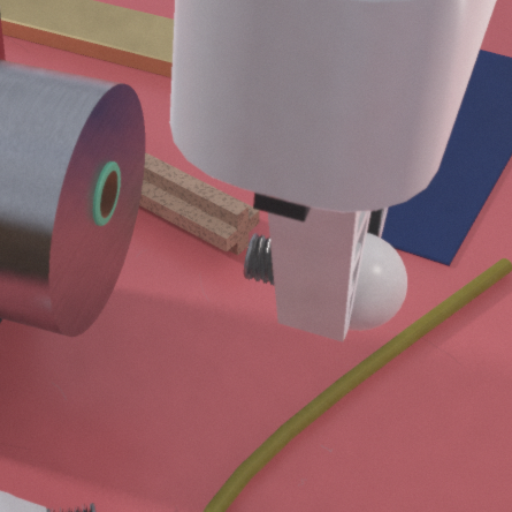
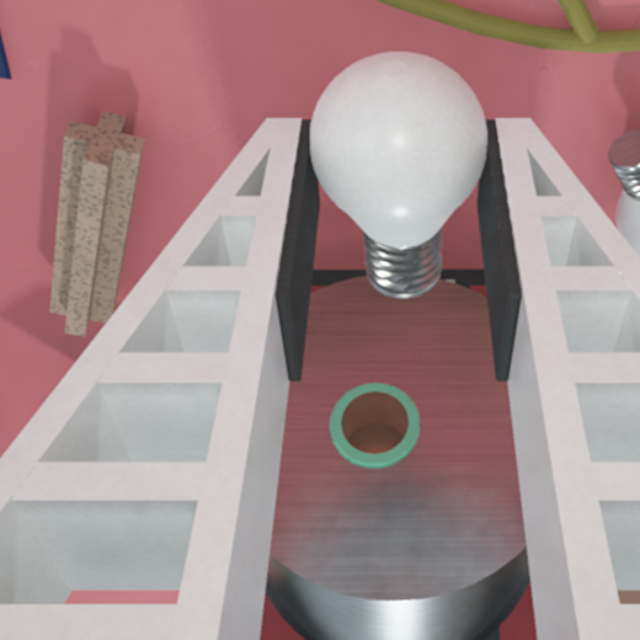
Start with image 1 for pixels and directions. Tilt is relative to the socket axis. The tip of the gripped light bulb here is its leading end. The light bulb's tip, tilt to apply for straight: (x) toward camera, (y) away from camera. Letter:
y
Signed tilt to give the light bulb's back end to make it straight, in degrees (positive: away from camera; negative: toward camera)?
-3°
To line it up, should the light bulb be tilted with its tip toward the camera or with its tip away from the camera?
Tilt it 3° with its tip away from the camera.
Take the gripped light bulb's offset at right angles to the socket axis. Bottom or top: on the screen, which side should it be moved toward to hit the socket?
top
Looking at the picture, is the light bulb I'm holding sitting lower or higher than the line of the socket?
lower
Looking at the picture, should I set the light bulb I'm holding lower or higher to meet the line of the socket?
higher
